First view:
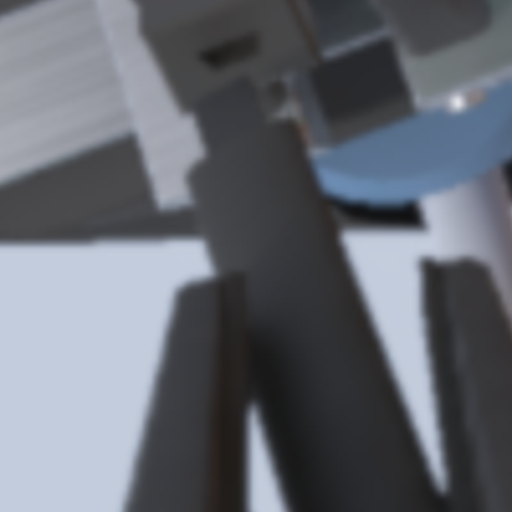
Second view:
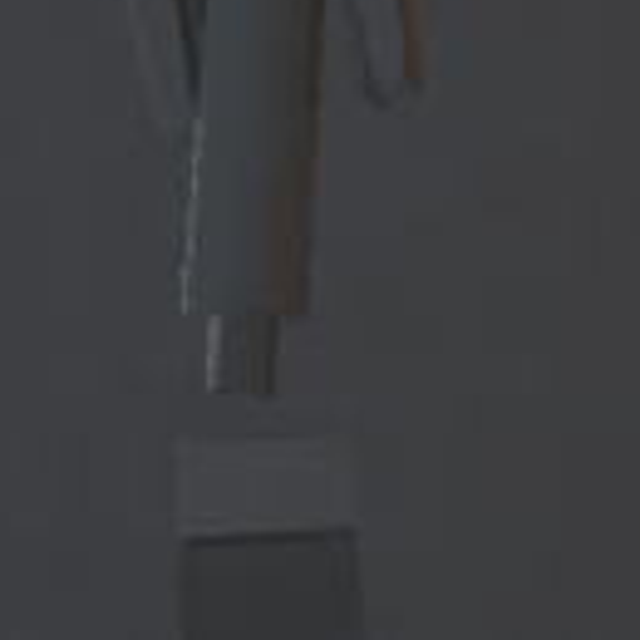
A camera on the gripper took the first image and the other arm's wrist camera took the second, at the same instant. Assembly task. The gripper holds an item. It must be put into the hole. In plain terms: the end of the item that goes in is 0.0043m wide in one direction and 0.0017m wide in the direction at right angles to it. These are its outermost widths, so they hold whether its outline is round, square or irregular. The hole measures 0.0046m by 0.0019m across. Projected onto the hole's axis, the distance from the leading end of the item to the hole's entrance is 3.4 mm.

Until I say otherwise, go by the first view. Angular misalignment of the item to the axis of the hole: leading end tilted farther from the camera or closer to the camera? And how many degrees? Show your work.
If it were straight, the item would be seen about 40° from end-on
It's seen about 44° from end-on
Its tail end leans 44 - 40 = 4° farther from the camera, so its leading end points closer to the camera
Answer: 4° closer

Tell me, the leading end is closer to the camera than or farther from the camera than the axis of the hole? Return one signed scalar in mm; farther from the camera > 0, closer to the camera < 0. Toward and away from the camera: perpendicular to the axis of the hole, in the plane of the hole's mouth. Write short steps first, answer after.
The first view: leading end at (222, 97), hole at (232, 52)
The second view: leading end at (240, 393), hole at (262, 448)
Let g be the gap along the axis, d the offset away from the first view's camera, and s the offset to the right in the first view
s ≈ -1.1 mm
In the first view it looks 2.7 mm out along the axis: 0.62 g + 0.78 d + 0.01 s = 2.7
In the second view it looks 3.4 mm out along the axis: 0.97 g + 0.23 d + 0.06 s = 3.4
Solving: g = 3.4 mm, d = 0.8 mm
Answer: 0.8
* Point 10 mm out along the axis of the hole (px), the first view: (248, 155)
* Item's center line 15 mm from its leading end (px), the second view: (255, 164)
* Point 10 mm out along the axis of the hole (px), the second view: (254, 293)
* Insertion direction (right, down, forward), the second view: [0.05, 0.88, -0.47]
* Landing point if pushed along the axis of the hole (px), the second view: (242, 447)
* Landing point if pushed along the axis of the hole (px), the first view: (218, 63)
